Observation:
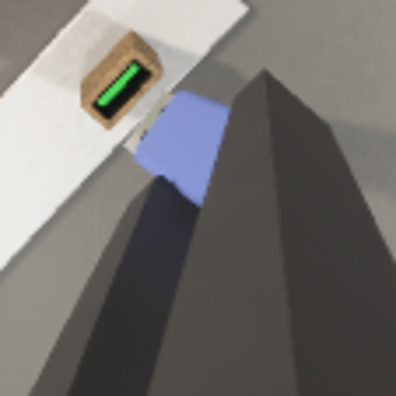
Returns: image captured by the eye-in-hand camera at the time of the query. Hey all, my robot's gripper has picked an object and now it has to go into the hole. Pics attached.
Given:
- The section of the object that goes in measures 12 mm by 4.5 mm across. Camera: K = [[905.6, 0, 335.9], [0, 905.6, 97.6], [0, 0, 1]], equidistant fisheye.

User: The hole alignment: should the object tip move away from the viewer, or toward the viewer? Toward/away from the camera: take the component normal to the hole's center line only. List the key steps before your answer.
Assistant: Tip at (153, 124), hole at (121, 90)
Gap along the axis ≈ 11.7 mm
Pushed straight in, it lands at (149, 104)
Its miss has a component of 18.7 px away from the viewer
Scale that way ≈ 5.19 px/mm
Offset = 18.7 / 5.19 = 3.6 mm
Answer: Toward
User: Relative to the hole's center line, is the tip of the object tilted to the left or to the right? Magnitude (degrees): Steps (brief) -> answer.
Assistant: Tip at (153, 124)
20 mm back along its center line: (194, 146)
If it were straight, that would be at (161, 166)
The difference has a component of 35.3 px to the right
At about 6.51 px/mm, that's 35.3 / 6.51 = 5.4 mm
Its rear end leans asin(5.4 / 20) = 16° that way, so its tip points to the left
Answer: Left, 16 deg
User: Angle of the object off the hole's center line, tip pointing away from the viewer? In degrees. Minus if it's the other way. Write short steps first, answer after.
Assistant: Tip at (153, 124)
20 mm back along its center line: (194, 146)
If it were straight, that would be at (161, 166)
The difference has a component of 12.1 px toward the viewer
At about 6.11 px/mm, that's 12.1 / 6.11 = 2.0 mm
Its rear end leans asin(2.0 / 20) = 6° that way, so its tip points away from the viewer
Answer: 6
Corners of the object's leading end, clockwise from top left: (164, 89), (182, 104), (142, 160), (122, 145)
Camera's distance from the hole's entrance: 16.8 cm
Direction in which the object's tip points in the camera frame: [-0.50, -0.14, 0.86]
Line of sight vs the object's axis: 21 deg
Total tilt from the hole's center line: 17 deg
